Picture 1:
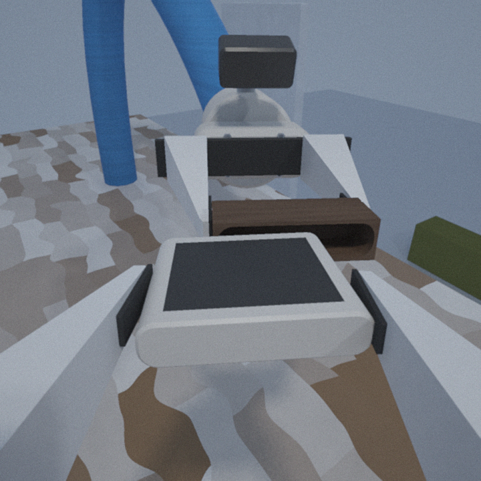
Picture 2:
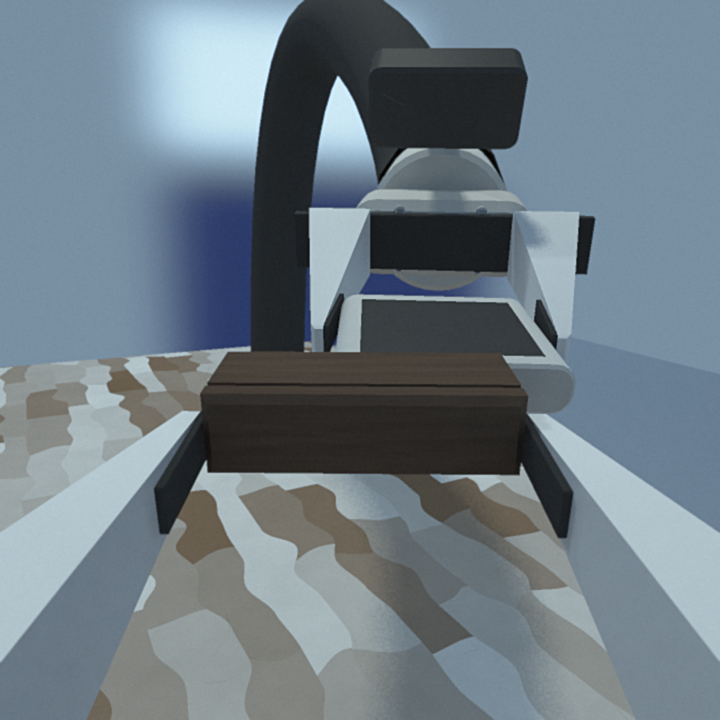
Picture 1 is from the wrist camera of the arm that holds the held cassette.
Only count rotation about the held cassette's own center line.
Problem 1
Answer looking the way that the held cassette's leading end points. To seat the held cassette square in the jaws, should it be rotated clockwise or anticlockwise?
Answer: clockwise
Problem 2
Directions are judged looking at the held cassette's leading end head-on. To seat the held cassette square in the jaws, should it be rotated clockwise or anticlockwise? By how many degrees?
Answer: anticlockwise, 2°
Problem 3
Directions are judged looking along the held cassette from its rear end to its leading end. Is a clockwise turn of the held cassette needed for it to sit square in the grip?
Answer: yes
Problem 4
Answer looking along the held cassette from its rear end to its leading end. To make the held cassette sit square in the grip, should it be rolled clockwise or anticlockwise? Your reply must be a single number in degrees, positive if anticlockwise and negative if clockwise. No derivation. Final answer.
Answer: -2
